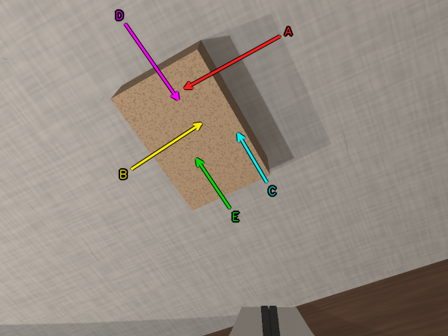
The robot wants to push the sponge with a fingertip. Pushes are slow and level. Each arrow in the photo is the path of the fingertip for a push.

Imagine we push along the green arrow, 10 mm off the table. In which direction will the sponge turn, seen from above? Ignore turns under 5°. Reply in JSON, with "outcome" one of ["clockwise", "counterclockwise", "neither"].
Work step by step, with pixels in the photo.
The push goes from [229, 207] to [196, 159].
In the photo, it goes mostly up.
The center of mass is at [196, 130].
The push's line passes left of the center of mass.
Pushing up, left of the center of mass, turns it clockwise.
Answer: {"outcome": "clockwise"}
